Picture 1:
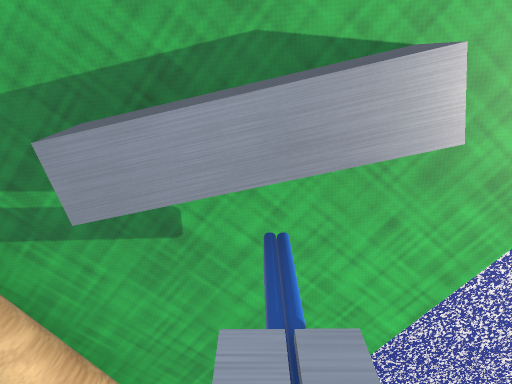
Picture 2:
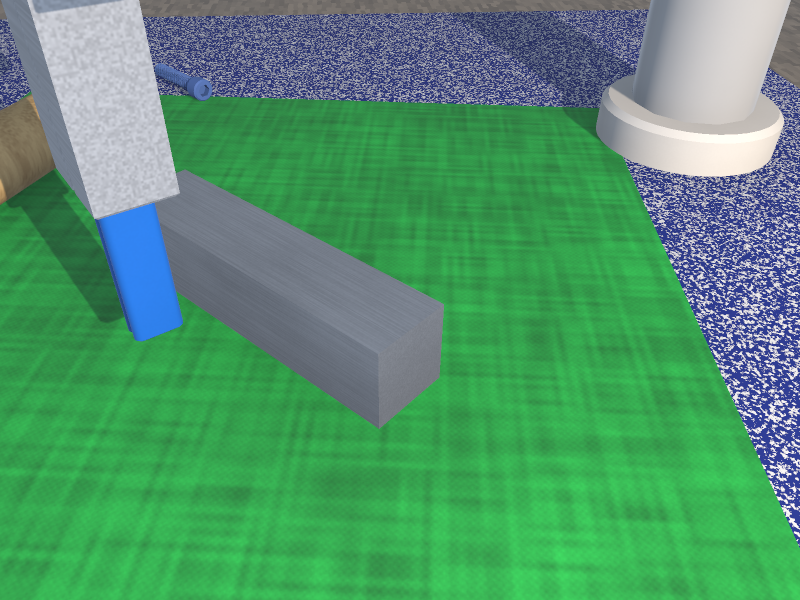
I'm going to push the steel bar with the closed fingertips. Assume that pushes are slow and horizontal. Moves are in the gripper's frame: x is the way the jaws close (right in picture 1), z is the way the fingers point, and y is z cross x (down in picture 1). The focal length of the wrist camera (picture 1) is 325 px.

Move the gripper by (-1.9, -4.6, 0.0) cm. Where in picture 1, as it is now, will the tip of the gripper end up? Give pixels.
(219, 124)

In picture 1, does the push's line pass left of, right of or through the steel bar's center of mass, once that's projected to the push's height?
Left of it

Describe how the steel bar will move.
It slides, and turns clockwise by about 20° (seen from above).
